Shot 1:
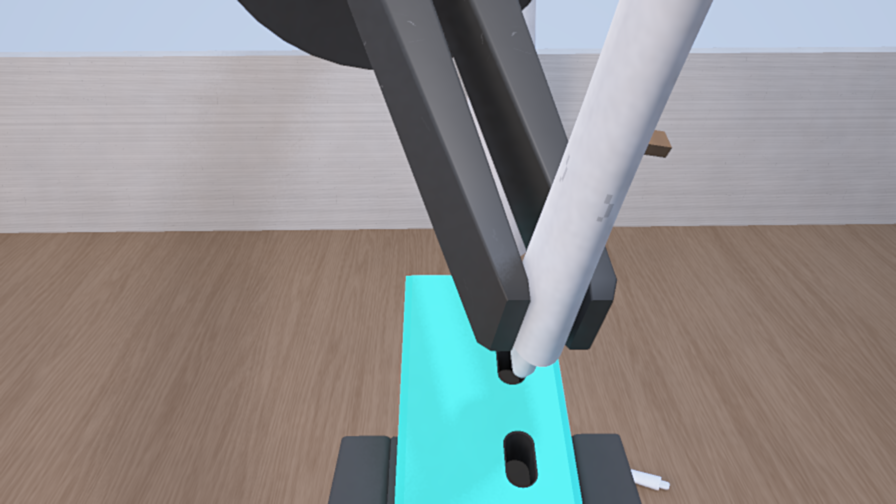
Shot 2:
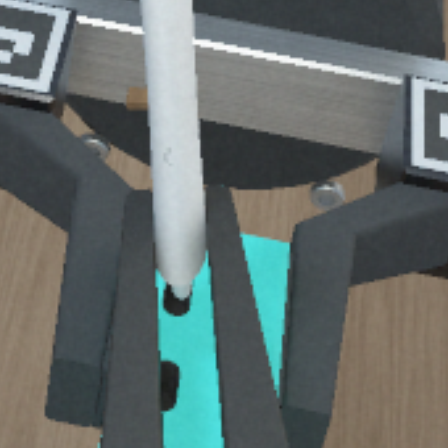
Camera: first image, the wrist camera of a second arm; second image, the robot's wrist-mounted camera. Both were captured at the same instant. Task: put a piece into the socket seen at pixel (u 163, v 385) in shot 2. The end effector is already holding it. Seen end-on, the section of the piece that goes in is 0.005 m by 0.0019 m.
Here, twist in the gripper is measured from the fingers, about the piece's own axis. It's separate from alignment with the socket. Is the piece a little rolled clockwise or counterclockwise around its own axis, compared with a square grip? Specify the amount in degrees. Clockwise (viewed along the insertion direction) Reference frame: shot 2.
Clockwise, 9°
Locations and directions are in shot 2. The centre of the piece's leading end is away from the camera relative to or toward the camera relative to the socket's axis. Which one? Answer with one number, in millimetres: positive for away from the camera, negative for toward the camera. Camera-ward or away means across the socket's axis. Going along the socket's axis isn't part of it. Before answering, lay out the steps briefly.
Shot 2: tip at (183,283), socket at (163,385)
Shot 1: tip at (519,360), socket at (510,361)
Let g be the gap along the axis, d the offset away from shot 2's camera, and s the offset to the right in shot 2
s ≈ -0.2 mm
In shot 2 it looks 9.7 mm out along the axis: 0.6 g + 0.8 d = 9.7
In shot 1 it looks 0.2 mm out along the axis: 0.64 g - 0.76 d - 0.07 s = 0.2
Solving: g = 7.8 mm, d = 6.3 mm
Answer: 6.3
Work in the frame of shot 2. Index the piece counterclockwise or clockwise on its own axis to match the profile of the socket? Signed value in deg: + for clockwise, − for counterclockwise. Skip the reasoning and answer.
1
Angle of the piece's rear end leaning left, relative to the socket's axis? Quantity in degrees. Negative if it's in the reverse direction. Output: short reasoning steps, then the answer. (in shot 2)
Tip at (183,283)
30 mm back along its center line: (169,51)
If it were straight, that would be at (231,62)
The difference has a component of 62.1 px left
At about 11.2 px/mm, that's 62.1 / 11.2 = 5.5 mm
Its rear end leans asin(5.5 / 30) = 11° that way, so its tip points right
Answer: 11
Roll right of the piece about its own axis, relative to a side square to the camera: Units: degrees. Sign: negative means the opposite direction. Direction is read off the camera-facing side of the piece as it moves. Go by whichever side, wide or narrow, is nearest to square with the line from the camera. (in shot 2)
-9
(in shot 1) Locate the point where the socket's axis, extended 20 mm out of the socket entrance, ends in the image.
(524,211)
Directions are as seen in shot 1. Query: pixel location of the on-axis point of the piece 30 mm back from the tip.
(639,59)
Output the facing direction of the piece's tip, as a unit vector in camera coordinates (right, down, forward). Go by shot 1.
[-0.19, 0.73, 0.66]
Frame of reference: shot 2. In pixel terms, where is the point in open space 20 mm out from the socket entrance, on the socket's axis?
(192,249)
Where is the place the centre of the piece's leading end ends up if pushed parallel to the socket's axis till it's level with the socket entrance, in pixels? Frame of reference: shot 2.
(172,333)
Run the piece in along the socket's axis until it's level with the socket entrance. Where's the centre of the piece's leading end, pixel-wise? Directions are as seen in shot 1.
(514,411)
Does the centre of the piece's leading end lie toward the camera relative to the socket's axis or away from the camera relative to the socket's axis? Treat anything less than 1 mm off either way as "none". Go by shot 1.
Toward
